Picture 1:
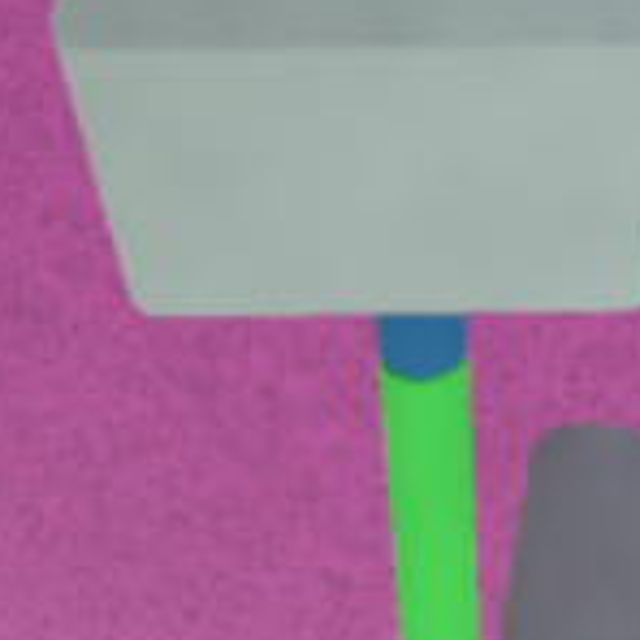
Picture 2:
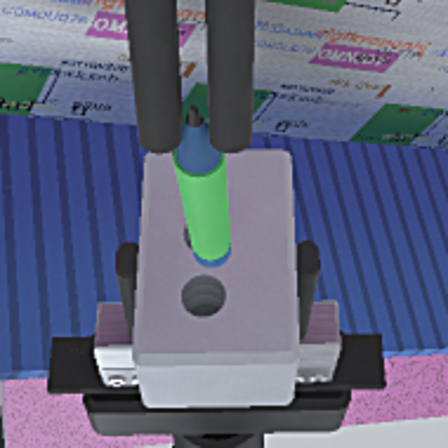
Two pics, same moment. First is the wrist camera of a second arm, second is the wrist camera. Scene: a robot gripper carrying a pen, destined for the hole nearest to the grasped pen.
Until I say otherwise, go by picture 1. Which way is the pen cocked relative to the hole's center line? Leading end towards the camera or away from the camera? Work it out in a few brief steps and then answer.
Leading end at (418,288)
50 mm back along its center line: (435,575)
If it were straight, that would be at (431,498)
The difference has a component of 80.8 px towards the camera
At about 8.14 px/mm, that's 80.8 / 8.14 = 9.9 mm
Its tail end leans asin(9.9 / 50) = 11° that way, so its leading end points away from the camera
So: away
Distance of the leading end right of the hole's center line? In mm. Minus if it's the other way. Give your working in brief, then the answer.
Leading end at (418,288), hole at (440,145)
Gap along the axis ≈ 26.4 mm
Pushed straight in, it lands at (409,138)
Its miss has a component of 30.7 px left
Scale that way ≈ 10.93 px/mm
Offset = 30.7 / 10.93 = 2.8 mm
So: -2.8
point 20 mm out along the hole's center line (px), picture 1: (445,261)
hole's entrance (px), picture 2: (203,295)
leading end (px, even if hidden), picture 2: (212,250)
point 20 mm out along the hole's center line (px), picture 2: (201,264)
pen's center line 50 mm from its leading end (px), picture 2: (203,187)
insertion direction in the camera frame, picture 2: [-0.04, 0.59, 0.81]
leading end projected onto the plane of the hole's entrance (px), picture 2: (214,292)
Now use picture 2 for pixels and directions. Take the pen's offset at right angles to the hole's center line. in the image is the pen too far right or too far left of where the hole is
too far right
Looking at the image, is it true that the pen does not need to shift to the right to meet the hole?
Yes
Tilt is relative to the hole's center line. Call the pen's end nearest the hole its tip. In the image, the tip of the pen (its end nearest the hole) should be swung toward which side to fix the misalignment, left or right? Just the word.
left
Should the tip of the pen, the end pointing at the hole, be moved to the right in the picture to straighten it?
No
